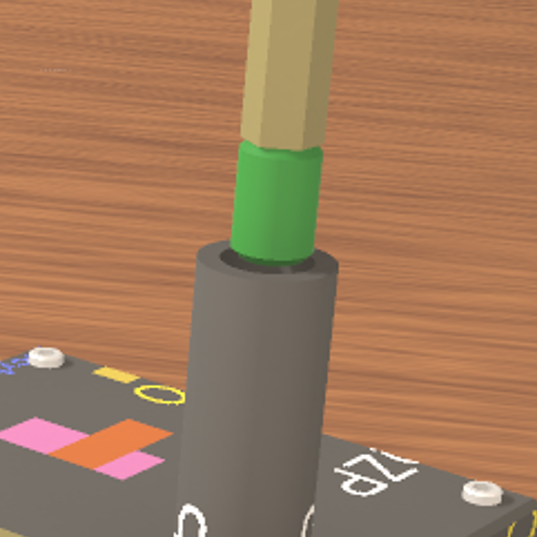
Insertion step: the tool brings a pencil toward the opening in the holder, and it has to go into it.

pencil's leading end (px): [271, 256]
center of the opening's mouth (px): [267, 259]
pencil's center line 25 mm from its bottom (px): [292, 27]
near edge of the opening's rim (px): [266, 274]
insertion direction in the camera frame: [-0.04, 0.93, 0.38]
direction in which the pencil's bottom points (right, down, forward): [-0.04, 0.93, 0.37]
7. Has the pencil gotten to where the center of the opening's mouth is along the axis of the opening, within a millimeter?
yes
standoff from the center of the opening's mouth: 0.2 mm
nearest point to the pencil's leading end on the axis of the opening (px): [267, 258]
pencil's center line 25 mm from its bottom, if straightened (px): [292, 27]
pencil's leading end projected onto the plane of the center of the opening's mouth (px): [271, 258]
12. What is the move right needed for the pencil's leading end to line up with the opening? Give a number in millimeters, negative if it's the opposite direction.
-0.4
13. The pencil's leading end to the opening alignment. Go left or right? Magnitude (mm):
left, 0.4 mm
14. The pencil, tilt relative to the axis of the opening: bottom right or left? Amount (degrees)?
0°
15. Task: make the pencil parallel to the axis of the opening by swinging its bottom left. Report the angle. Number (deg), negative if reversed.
0
